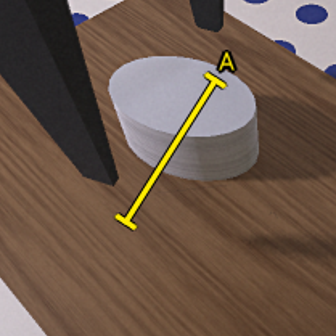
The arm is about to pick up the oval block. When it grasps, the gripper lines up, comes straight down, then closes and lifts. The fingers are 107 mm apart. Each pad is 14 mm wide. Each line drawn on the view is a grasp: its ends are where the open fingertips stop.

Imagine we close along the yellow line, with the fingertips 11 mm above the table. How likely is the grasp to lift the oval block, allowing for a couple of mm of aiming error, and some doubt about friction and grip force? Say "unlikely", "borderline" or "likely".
likely
